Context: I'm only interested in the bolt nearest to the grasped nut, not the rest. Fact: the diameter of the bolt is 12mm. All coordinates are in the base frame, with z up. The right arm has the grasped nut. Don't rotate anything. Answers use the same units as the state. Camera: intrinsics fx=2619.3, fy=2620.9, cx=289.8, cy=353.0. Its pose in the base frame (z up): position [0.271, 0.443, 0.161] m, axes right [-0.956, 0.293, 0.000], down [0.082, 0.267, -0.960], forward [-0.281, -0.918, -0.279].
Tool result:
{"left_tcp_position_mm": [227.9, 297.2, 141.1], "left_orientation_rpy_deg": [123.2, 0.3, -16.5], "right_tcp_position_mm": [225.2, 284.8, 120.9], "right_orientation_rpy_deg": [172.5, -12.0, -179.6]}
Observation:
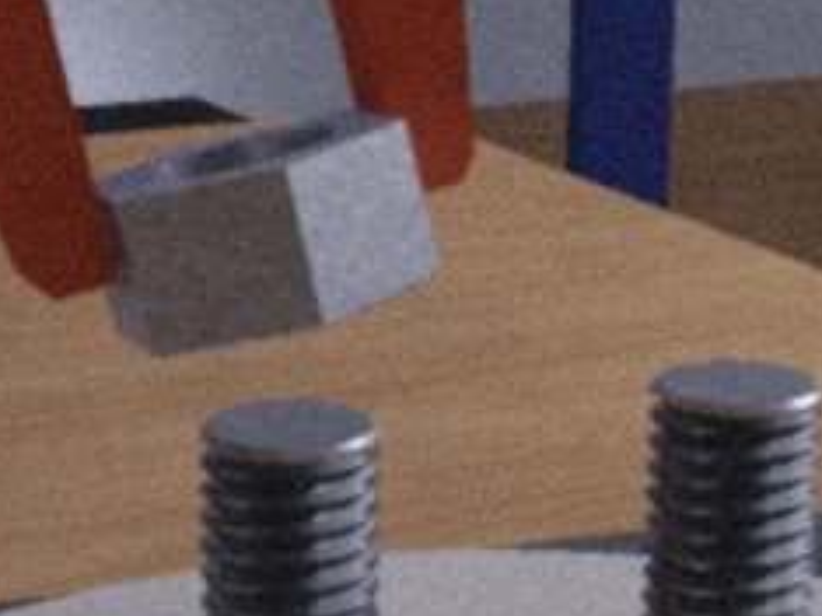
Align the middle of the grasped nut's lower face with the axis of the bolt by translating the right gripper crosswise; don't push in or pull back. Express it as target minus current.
[-0.4, 1.8, 0.0]
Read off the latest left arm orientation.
[123.2, 0.3, -16.5]
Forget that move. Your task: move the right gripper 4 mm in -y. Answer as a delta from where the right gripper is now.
[0.0, -4.0, 0.0]
